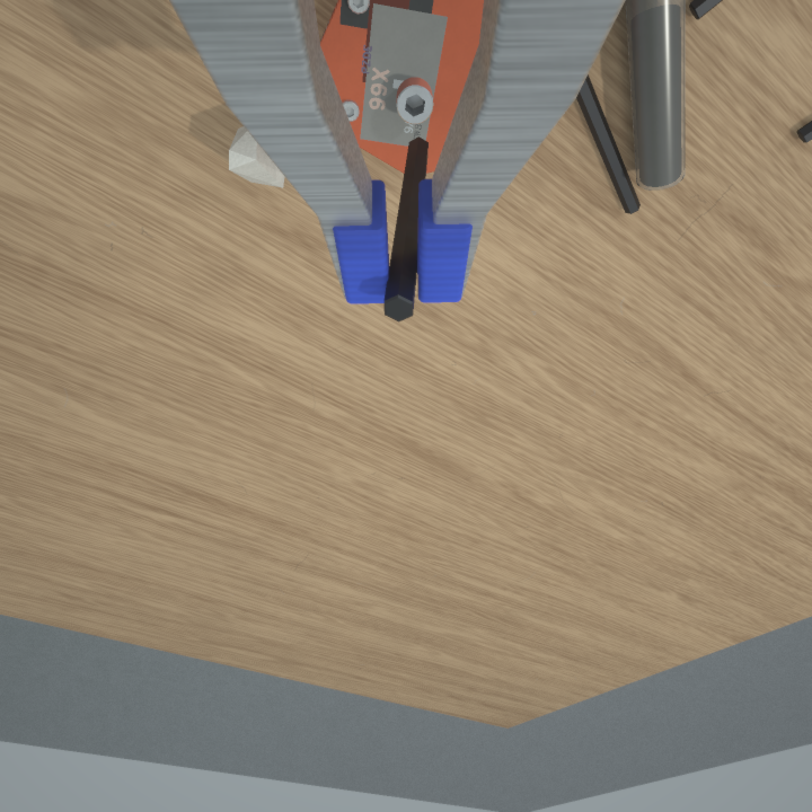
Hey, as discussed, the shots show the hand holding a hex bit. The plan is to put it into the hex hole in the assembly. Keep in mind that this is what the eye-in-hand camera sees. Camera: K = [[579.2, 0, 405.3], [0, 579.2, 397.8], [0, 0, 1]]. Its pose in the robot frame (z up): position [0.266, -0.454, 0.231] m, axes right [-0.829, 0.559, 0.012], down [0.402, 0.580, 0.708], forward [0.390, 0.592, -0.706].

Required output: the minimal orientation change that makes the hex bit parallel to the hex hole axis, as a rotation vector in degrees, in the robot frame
[-3, -3, 0]
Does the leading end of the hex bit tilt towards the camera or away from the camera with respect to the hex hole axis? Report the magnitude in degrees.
Away, 1°
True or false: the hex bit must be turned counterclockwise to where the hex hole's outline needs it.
False
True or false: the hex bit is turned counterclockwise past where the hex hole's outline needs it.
True
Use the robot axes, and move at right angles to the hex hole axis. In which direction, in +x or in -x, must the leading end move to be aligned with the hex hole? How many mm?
+x, 0.3 mm
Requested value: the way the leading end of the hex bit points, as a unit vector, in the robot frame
[-0.06, 0.05, -1.00]
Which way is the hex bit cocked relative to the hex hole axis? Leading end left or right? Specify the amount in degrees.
Right, 4°
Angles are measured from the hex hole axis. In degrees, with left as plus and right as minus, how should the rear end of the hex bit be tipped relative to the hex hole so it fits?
-4°
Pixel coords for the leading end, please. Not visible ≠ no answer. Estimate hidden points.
(418,147)
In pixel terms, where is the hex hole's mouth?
(415,105)
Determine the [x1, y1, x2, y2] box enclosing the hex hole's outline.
[405, 94, 425, 116]
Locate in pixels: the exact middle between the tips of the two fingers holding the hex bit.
(403,279)
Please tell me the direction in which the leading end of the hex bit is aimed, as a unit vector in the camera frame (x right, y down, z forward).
[0.06, -0.70, 0.71]
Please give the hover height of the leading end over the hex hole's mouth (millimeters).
35.9 mm
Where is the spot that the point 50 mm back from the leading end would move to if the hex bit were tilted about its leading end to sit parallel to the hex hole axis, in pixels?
(424,232)
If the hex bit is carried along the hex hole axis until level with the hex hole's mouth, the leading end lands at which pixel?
(415,104)
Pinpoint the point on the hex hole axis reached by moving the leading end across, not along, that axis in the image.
(417,148)
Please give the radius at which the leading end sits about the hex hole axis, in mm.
0.3 mm
